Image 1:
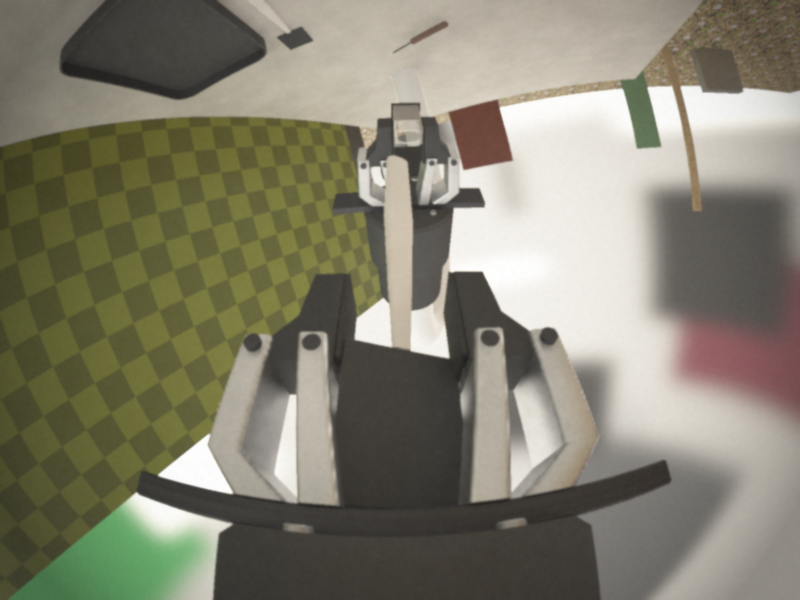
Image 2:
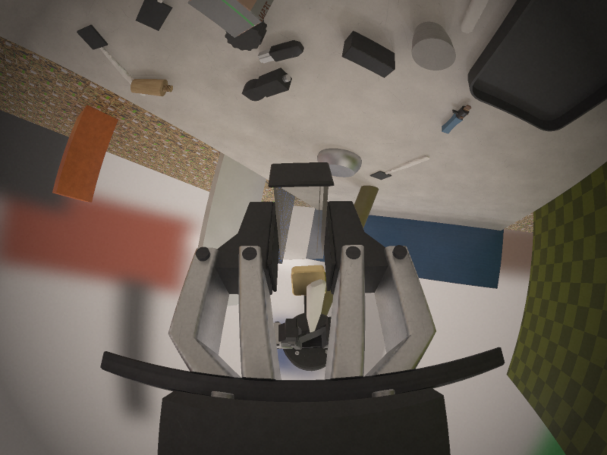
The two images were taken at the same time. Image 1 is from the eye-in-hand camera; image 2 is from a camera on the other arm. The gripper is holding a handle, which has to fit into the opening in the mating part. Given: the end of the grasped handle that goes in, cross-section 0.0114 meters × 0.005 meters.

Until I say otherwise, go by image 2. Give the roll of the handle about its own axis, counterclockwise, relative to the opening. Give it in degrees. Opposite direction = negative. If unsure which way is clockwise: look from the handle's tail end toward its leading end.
-21
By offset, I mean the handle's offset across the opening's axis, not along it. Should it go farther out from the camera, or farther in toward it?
Farther in toward the camera, 4.1 mm.
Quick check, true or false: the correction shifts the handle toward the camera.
True
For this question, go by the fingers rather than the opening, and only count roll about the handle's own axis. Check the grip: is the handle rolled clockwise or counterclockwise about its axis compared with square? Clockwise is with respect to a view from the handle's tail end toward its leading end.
Clockwise
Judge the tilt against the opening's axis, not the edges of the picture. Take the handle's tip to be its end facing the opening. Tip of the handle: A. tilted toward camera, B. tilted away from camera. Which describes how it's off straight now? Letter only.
A
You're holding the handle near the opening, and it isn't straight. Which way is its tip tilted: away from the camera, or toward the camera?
toward
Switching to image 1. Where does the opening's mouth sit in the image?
[408, 136]
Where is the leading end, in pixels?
[397, 159]
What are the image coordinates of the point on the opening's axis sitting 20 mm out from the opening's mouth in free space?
[410, 153]
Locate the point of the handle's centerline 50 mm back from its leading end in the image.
[398, 204]
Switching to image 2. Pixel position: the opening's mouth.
[301, 249]
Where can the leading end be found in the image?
[316, 283]
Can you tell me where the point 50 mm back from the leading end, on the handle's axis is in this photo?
[314, 310]
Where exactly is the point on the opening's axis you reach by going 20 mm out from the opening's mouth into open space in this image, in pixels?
[301, 277]
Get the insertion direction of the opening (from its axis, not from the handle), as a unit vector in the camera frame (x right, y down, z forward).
[0.00, -0.74, -0.67]
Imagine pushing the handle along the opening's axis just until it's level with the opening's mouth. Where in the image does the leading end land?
[319, 243]
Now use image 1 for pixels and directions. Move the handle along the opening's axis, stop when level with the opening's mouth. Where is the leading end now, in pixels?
[395, 132]
